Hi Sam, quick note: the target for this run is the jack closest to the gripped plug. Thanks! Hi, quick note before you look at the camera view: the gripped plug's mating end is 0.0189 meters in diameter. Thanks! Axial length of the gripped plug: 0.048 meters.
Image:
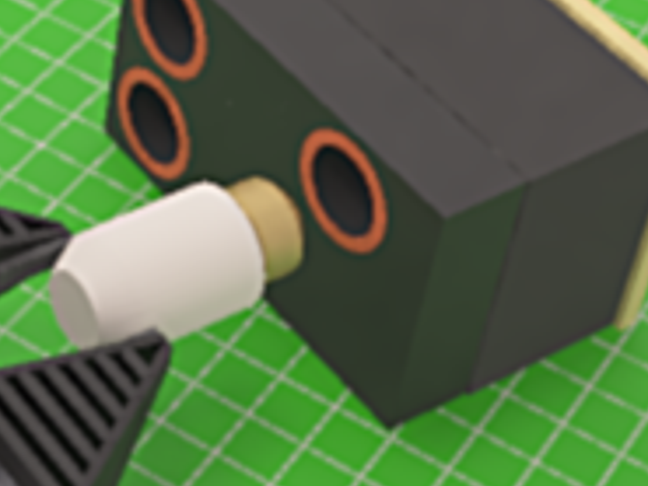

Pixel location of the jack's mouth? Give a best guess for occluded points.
(342, 191)
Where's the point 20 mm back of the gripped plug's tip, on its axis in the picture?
(197, 256)
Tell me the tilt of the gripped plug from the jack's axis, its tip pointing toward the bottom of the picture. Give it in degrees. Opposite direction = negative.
0
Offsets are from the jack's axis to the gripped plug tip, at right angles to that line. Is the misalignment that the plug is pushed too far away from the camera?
No
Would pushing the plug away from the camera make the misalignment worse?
No
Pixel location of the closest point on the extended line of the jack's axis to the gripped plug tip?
(273, 220)
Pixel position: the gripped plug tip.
(281, 220)
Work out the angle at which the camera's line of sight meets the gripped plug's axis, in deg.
58
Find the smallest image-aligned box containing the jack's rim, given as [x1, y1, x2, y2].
[310, 143, 375, 238]
